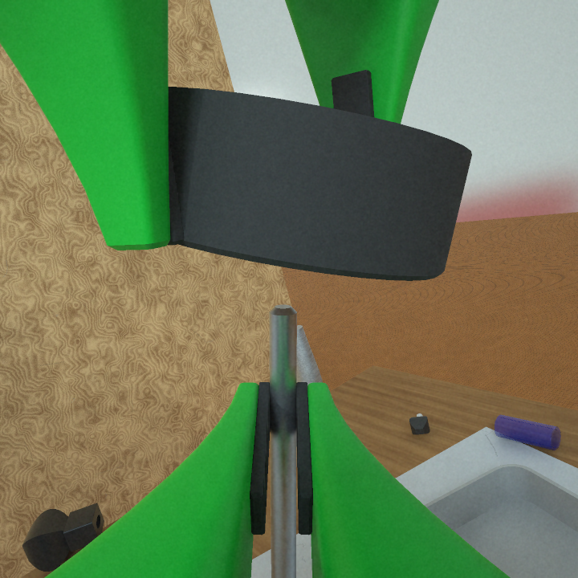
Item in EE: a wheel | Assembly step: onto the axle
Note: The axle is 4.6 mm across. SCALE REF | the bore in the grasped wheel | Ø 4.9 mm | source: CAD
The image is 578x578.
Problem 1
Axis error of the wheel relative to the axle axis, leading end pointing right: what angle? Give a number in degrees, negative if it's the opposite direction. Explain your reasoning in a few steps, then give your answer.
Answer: Leading end at x=283, y=242
10 mm back along its center line: x=293, y=180
If it were straight, that would be at x=282, y=179
The difference has a component of 10.8 px right
At about 6.32 px/mm, that's 10.8 / 6.32 = 1.7 mm
Its rear end leans asin(1.7 / 10) = 10° that way, so its leading end points left
Answer: -10

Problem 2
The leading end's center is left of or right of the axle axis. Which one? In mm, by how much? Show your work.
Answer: Leading end at x=283, y=242, axle at x=282, y=306
Gap along the axis ≈ 10.6 mm
Pushed straight on, it lands at x=283, y=306
Its miss has a component of 0.3 px right
Scale that way ≈ 6.01 px/mm
Offset = 0.3 / 6.01 = 0.0 mm
Answer: 0.0 mm

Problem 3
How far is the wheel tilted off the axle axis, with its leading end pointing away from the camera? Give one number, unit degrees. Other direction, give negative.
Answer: 0

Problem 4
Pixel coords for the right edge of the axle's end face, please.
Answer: x=291, y=306

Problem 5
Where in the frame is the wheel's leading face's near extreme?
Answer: x=283, y=268

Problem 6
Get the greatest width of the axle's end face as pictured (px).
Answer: 16 px

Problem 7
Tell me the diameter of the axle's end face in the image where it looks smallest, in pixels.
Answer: 4 px
